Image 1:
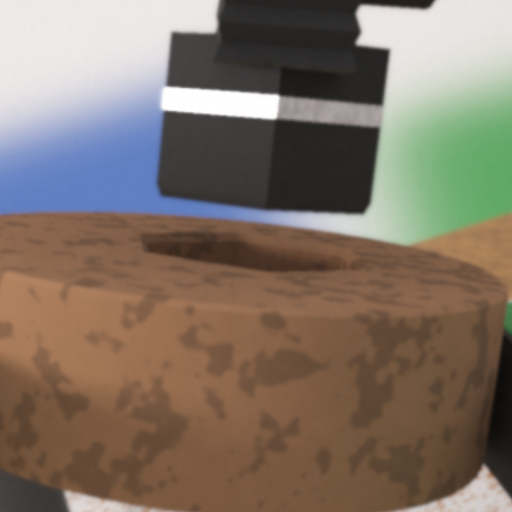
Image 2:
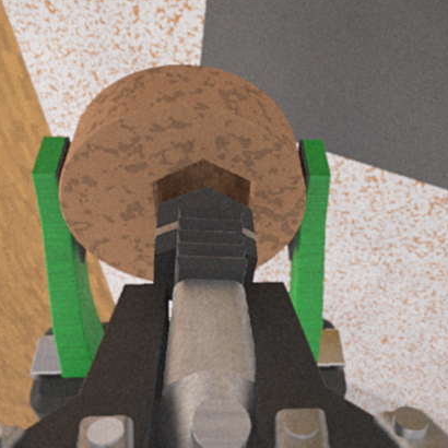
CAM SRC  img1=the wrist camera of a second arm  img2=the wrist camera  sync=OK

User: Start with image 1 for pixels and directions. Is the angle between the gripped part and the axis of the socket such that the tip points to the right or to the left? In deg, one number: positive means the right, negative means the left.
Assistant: 0
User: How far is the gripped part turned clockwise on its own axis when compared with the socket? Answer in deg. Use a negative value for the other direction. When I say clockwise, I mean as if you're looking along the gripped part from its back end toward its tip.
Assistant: 5
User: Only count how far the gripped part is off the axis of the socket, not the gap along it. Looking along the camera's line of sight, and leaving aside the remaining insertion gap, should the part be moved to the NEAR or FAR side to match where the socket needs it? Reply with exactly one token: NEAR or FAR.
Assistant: FAR
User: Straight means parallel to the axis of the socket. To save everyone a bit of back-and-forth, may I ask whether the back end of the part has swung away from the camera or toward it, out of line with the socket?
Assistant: Away
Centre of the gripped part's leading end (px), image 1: (258, 201)
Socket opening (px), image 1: (252, 250)
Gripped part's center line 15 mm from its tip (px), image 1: (273, 64)
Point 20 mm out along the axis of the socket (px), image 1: (270, 71)
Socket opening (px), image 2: (204, 203)
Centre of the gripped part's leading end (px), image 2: (203, 224)
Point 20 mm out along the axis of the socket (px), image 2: (204, 263)
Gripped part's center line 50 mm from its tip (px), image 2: (206, 418)
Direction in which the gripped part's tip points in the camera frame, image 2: [-0.08, -0.66, 0.75]
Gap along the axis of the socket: 5.8 mm
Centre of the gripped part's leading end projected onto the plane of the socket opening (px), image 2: (203, 208)
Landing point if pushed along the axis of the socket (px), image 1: (253, 252)
